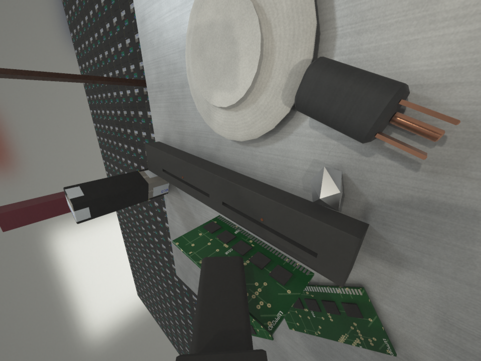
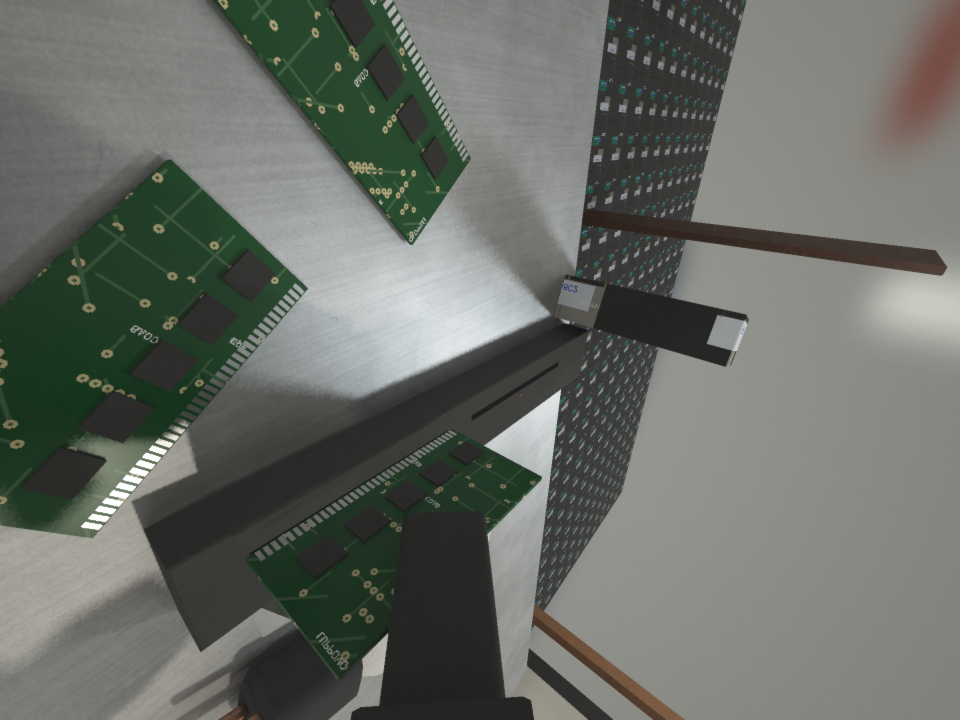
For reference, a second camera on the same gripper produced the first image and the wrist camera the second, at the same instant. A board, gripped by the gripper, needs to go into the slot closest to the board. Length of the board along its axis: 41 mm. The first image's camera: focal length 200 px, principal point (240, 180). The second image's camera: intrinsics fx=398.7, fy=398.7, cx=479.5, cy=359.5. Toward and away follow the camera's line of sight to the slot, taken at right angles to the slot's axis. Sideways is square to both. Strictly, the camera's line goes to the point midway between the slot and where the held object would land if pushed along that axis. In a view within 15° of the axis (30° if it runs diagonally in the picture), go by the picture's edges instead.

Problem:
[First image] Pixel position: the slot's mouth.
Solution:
(261, 224)

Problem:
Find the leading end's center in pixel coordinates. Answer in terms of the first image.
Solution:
(258, 239)

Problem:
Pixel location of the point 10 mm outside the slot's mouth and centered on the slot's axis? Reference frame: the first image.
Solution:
(252, 231)

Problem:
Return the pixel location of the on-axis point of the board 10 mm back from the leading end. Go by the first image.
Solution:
(249, 247)

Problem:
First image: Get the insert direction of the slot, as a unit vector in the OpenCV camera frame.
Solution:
[0.67, -0.27, 0.69]

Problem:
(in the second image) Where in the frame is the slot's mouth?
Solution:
(368, 482)

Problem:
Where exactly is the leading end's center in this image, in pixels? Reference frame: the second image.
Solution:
(370, 481)

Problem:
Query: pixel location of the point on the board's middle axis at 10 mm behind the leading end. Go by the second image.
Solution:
(390, 496)

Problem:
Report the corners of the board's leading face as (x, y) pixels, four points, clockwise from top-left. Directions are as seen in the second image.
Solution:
(251, 553), (448, 430), (448, 433), (253, 557)

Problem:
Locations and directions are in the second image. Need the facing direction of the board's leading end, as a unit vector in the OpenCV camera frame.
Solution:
[-0.78, -0.30, 0.56]

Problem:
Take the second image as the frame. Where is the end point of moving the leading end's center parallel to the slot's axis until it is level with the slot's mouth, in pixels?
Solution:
(358, 472)

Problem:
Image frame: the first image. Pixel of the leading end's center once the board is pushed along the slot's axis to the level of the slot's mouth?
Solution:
(264, 235)

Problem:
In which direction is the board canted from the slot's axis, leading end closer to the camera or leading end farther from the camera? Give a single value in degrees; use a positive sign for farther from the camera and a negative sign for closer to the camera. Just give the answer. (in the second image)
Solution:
+1

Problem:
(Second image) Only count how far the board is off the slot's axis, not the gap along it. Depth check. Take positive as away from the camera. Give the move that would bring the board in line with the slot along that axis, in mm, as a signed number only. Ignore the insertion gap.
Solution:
+7.8

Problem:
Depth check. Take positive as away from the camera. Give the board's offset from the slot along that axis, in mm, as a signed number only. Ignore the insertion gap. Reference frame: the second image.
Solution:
-7.8

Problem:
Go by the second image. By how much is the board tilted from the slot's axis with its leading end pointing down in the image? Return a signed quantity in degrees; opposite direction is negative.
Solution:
+1
